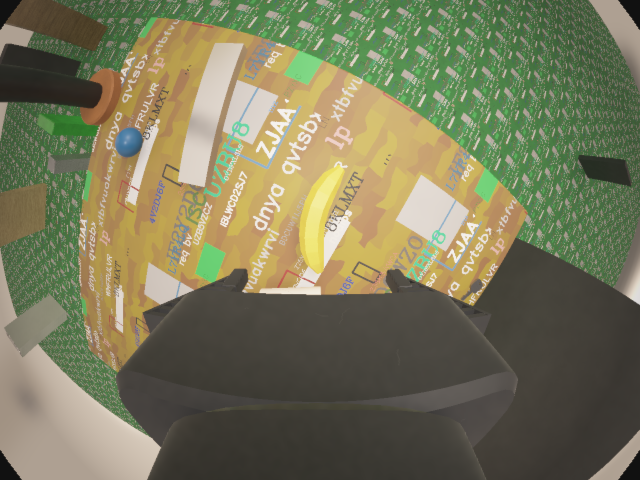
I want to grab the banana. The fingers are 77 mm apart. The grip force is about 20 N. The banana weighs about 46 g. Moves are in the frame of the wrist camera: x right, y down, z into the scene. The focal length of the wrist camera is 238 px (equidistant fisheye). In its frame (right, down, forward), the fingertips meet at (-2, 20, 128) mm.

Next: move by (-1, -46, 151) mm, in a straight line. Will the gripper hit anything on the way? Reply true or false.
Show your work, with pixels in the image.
Path of the gripper's tip: (317, 276) to (317, 218)
Height above the table: 150 mm to -8 mm
After 150 mm, a finger hits the table at (357, 217).
Answer: true

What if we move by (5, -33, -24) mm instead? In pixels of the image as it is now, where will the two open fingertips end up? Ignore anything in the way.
(241, 209) and (409, 210)

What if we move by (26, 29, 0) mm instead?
(294, 326) and (423, 321)

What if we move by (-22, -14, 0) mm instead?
(212, 250) and (347, 251)

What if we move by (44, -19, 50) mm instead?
(325, 241) and (421, 241)

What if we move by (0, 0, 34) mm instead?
(262, 268) and (373, 268)

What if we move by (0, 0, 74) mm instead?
(273, 262) and (362, 263)

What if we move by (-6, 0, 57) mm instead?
(261, 264) and (359, 265)

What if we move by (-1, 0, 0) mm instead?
(245, 275) and (383, 275)
